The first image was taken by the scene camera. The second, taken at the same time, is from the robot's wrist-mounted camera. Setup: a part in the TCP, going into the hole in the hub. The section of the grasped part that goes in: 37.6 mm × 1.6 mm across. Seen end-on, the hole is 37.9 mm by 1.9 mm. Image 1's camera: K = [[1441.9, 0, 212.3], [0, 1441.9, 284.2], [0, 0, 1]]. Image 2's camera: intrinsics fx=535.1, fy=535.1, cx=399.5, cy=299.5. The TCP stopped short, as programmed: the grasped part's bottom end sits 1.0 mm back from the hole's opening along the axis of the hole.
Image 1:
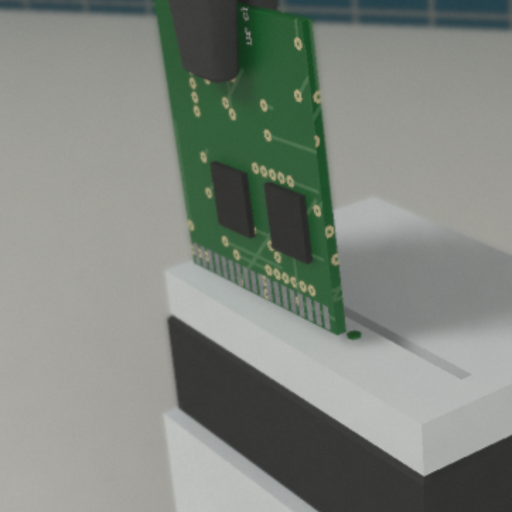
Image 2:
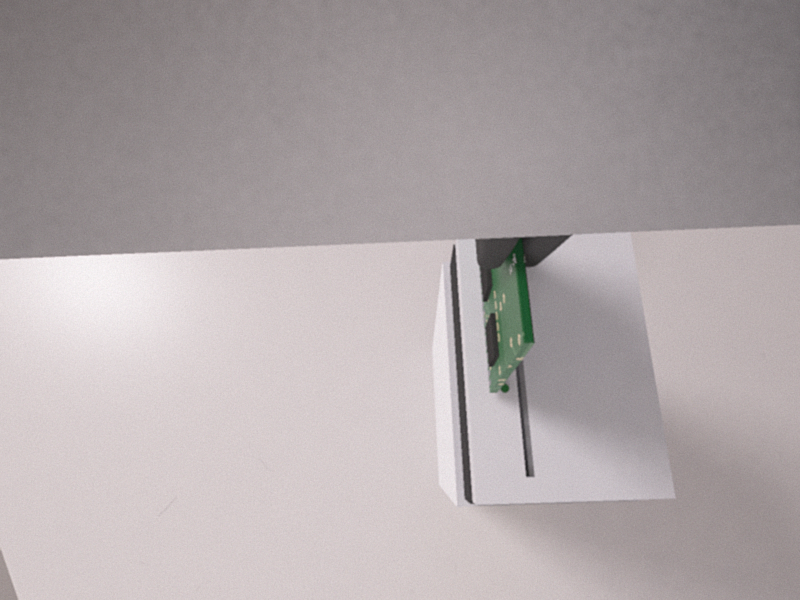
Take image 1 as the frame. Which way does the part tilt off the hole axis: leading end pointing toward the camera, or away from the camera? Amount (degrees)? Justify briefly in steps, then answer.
Leading end at [264, 295]
30 mm back along its center line: [238, 99]
If it were straight, that would be at [246, 100]
The difference has a component of 2.0 px away from the camera
At about 2.3 px/mm, that's 2.0 / 2.3 = 0.9 mm
Its back end leans asin(0.9 / 30) = 2° that way, so its leading end points toward the camera
Answer: toward, 2°
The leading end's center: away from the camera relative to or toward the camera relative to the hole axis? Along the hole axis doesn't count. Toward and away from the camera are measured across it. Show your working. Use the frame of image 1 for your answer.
Image 1: leading end at [264, 295], hole at [375, 327]
Image 2: leading end at [486, 311], hole at [521, 387]
Let g be the gap along the axis, d the offset away from image 1's camera, and s the offset to the right in image 1
s ≈ -15.4 mm
In image 1 it looks 5.5 mm out along the axis: 0.89 g + 0.46 d + 0.02 s = 5.5
In image 2 it looks 3.8 mm out along the axis: 0.22 g + 0.89 d + 0.39 s = 3.8
Solving: g = 1.0 mm, d = 10.8 mm
Answer: away
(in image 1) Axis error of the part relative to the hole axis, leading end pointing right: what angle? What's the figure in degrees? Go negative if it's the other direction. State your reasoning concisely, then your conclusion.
Leading end at [264, 295]
30 mm back along its center line: [238, 99]
If it were straight, that would be at [246, 100]
The difference has a component of 7.5 px left
At about 7.24 px/mm, that's 7.5 / 7.24 = 1.0 mm
Its back end leans asin(1.0 / 30) = 2° that way, so its leading end points right
Answer: 2
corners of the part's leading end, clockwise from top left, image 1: [194, 264], [202, 260], [346, 332], [337, 336]
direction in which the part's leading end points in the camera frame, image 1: [0.13, 0.91, 0.40]
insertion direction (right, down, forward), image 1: [0.10, 0.90, 0.43]
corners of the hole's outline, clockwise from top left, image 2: [509, 306], [517, 305], [534, 477], [525, 477]
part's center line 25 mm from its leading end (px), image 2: [500, 270]
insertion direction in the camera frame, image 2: [0.03, 0.29, 0.96]
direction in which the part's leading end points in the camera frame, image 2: [0.05, 0.33, 0.94]
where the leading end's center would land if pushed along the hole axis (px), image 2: [485, 312]
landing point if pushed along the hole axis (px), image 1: [265, 301]
